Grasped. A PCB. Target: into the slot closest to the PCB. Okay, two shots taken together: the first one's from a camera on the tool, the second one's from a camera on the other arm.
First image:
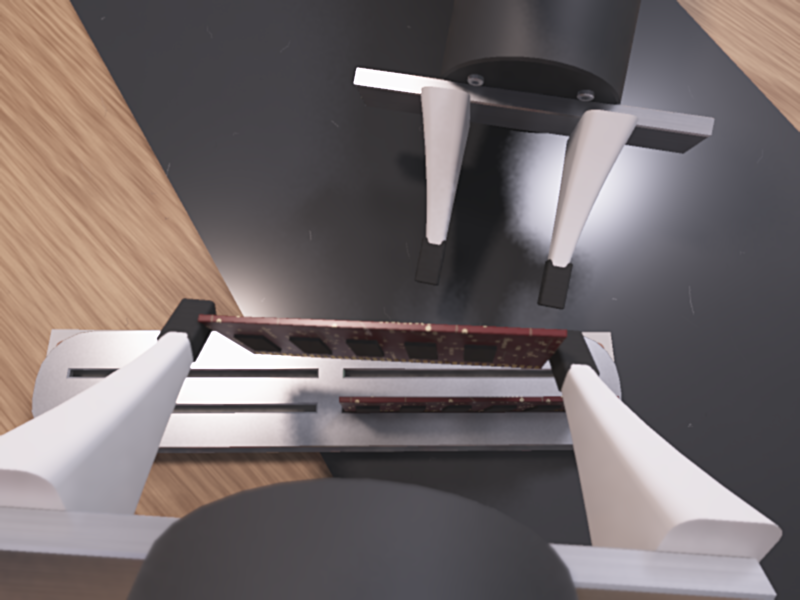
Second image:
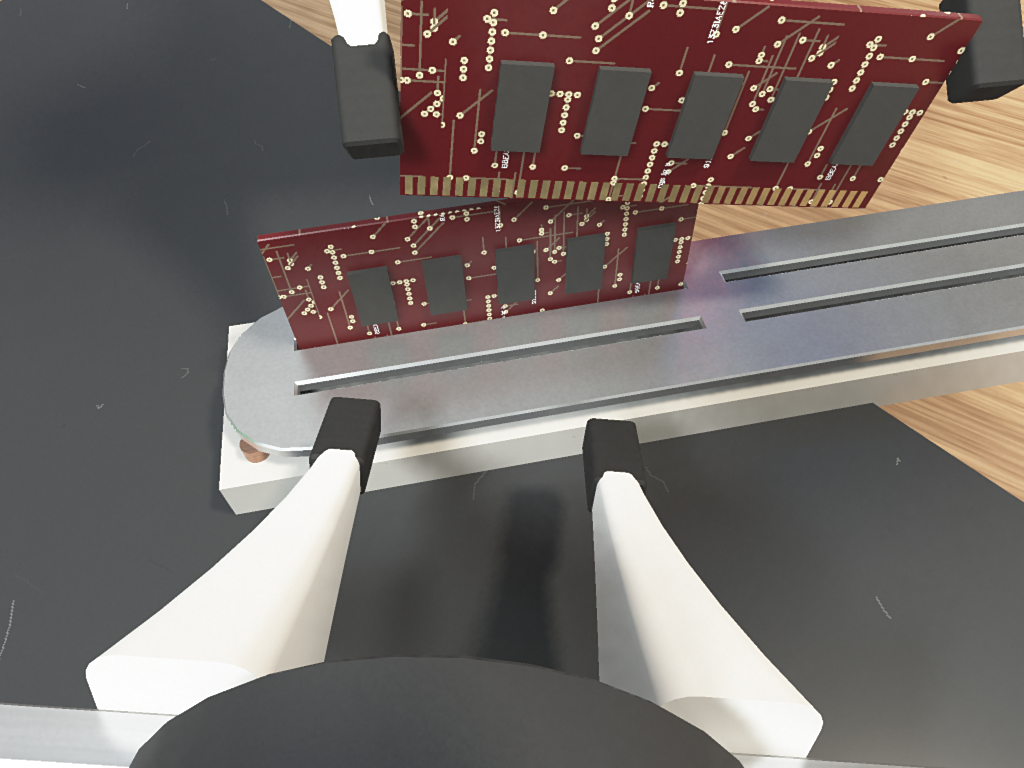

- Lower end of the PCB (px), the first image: (393, 359)
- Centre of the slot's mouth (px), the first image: (463, 373)
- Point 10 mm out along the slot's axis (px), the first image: (468, 368)
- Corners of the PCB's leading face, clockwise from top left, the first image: (261, 349), (533, 363), (534, 369), (260, 355)
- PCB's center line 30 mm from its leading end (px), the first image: (377, 330)
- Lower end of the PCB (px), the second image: (642, 199)
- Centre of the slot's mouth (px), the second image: (503, 354)
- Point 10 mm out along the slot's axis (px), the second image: (501, 320)
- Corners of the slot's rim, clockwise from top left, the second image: (302, 382), (694, 318), (698, 327), (302, 392)
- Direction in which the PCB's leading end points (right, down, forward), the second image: [-0.12, 0.60, 0.79]
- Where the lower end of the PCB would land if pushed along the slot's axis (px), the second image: (626, 330)
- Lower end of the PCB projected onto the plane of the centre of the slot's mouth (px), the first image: (389, 376)
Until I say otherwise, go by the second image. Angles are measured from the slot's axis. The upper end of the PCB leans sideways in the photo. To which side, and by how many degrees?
Right, 9°
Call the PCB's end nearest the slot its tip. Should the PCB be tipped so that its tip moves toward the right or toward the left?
Its tip should move toward the right.
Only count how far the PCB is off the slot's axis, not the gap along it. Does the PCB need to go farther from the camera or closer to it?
Closer to the camera, by 7.2 mm.
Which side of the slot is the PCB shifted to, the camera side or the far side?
The far side, 7.2 mm.
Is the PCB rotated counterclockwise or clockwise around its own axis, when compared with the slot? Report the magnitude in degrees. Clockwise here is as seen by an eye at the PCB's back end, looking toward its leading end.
Clockwise, 4°
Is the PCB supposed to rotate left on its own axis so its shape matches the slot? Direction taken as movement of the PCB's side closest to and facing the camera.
No
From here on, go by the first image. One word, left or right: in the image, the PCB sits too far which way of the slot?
left
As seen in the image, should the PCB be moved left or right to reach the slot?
Right
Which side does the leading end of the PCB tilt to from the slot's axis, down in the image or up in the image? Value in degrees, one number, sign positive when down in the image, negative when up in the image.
2
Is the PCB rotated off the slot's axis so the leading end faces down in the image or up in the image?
Down
